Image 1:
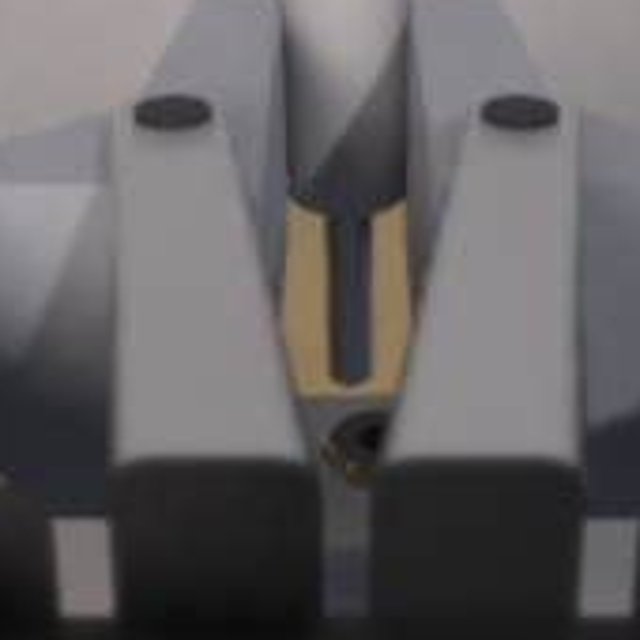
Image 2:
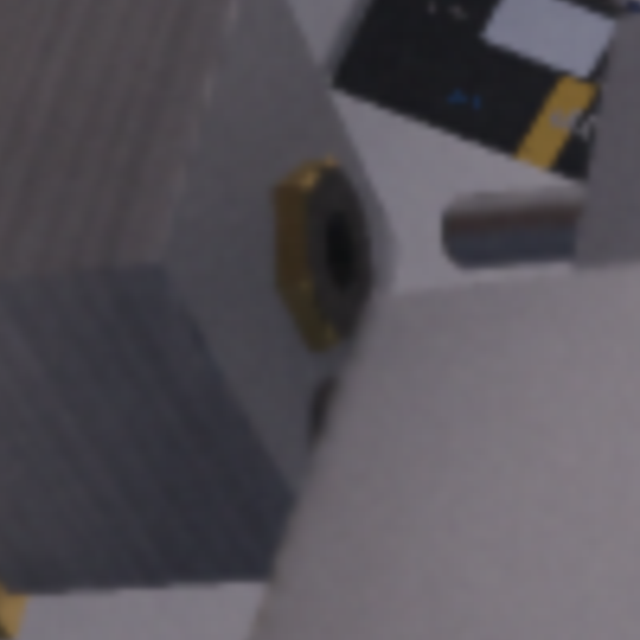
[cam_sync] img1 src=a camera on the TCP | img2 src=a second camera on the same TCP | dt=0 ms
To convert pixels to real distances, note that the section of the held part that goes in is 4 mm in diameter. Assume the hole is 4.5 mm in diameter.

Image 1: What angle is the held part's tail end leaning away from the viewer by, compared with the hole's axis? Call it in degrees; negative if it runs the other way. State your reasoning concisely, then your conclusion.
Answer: If it were straight, the held part would be seen about 59° from end-on
It's seen about 57° from end-on
Its tail end leans 59 - 57 = 2° toward the viewer, so its tip points away from the viewer
Final answer: -2

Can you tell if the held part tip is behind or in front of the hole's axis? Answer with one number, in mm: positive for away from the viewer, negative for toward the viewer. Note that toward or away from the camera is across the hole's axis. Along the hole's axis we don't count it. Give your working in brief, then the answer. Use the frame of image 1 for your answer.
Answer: Image 1: tip at (350, 378), hole at (382, 438)
Image 2: tip at (450, 234), hole at (339, 252)
Let g be the gap along the axis, d the offset away from image 1's camera, and s the offset to the right in image 1
s ≈ -2.8 mm
In image 1 it looks 5.1 mm out along the axis: 0.84 g + 0.54 d + 0.01 s = 5.1
In image 2 it looks -0.3 mm across the axis (down is positive): -0.7 d + 0.72 s = -0.3
Solving: g = 7.7 mm, d = -2.5 mm
Final answer: -2.5

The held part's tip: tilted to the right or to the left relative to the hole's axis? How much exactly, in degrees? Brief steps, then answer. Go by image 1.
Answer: Tip at (350, 378)
30 mm back along its center line: (345, 51)
If it were straight, that would be at (349, 46)
The difference has a component of 3.6 px to the left
At about 12.82 px/mm, that's 3.6 / 12.82 = 0.3 mm
Its tail end leans asin(0.3 / 30) = 1° that way, so its tip points to the right
Final answer: Right, 1°
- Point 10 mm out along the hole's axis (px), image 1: (383, 340)
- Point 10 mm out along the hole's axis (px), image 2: (513, 232)
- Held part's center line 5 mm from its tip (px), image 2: (541, 225)
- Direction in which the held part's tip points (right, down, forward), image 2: [-0.98, 0.10, 0.18]
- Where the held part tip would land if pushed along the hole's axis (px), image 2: (314, 249)
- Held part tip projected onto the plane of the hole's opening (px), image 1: (351, 454)
